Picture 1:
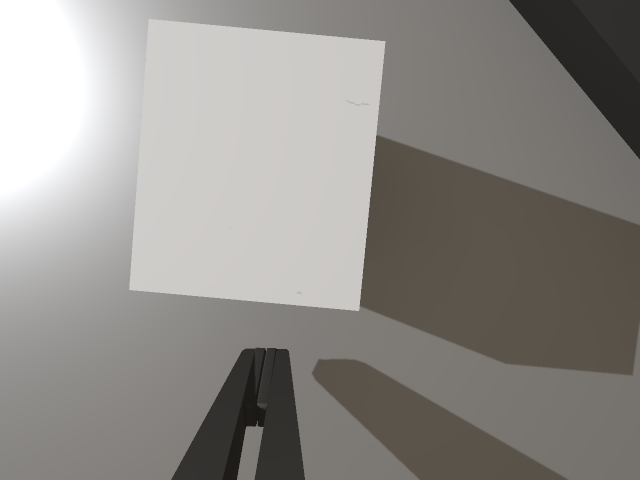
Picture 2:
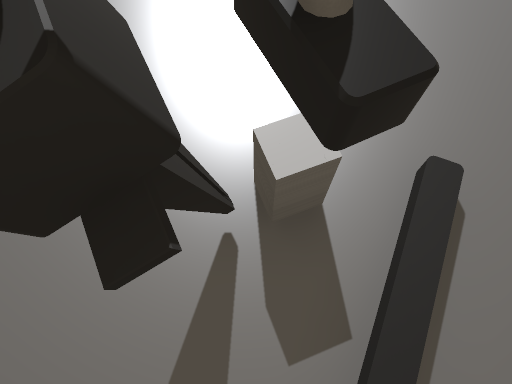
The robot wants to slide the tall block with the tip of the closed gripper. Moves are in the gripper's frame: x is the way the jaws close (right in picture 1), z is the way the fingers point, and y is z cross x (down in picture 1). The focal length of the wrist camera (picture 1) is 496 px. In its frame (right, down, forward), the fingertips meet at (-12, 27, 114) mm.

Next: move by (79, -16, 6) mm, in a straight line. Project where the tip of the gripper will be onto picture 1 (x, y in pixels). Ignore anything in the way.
(616, 289)

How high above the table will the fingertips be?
14 mm

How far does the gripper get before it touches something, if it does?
All the way
